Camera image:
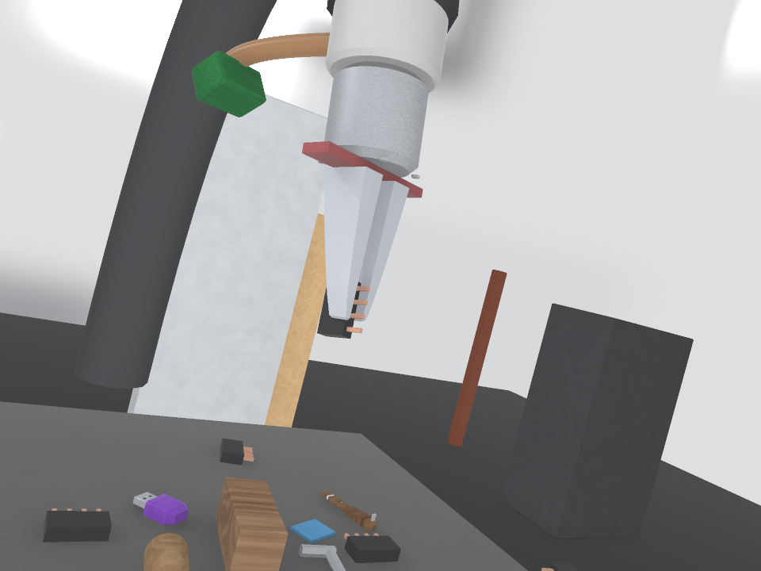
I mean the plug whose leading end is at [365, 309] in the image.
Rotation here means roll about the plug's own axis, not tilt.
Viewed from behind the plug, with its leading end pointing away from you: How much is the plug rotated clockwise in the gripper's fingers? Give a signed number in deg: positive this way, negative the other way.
-10
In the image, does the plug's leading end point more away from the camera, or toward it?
toward
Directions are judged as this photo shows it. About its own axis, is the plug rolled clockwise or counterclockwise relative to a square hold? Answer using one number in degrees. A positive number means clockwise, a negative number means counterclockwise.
10
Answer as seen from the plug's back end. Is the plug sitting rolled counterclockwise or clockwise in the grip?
counterclockwise
